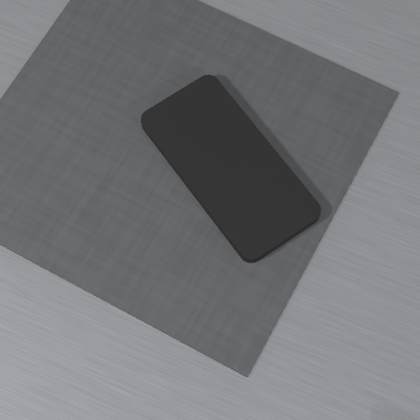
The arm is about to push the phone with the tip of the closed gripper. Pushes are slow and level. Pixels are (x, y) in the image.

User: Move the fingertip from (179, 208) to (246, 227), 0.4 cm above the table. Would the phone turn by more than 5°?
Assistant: Yes.
